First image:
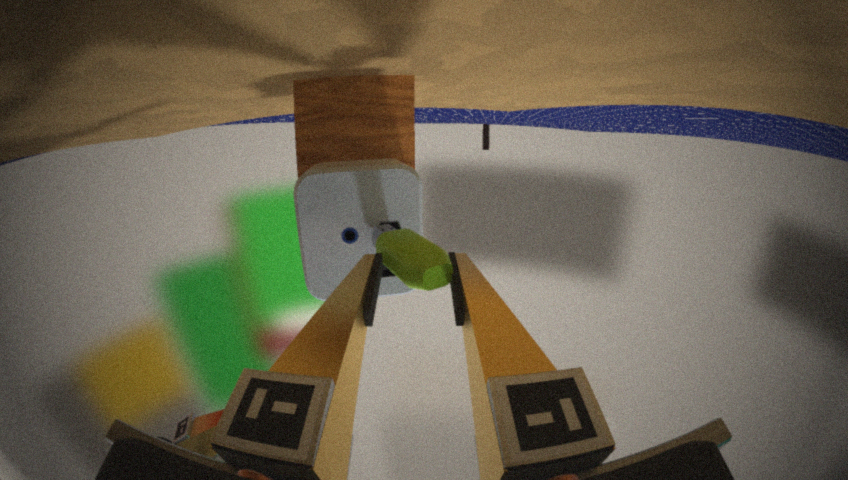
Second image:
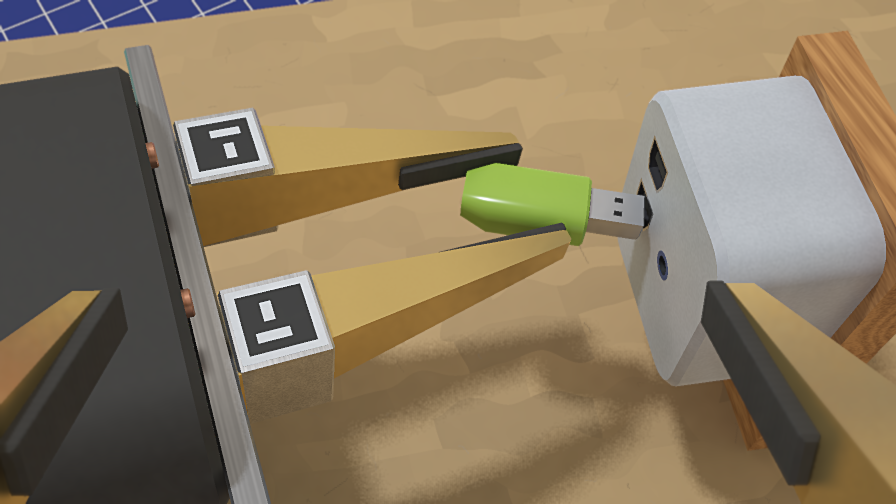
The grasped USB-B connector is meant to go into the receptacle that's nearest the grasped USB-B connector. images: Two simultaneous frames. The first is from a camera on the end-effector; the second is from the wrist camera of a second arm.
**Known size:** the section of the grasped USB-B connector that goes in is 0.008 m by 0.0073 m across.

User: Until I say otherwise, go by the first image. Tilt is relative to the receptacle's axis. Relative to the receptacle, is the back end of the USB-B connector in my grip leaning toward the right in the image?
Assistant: Yes
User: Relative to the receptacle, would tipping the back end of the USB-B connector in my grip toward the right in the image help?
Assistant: No
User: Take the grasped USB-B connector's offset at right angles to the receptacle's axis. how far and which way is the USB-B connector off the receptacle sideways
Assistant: 3 mm left
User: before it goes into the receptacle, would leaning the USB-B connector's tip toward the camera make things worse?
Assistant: yes
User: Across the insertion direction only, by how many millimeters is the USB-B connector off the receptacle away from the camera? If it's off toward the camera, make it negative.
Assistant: -1 mm
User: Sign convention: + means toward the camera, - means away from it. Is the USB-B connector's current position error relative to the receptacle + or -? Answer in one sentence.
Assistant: The error is +.
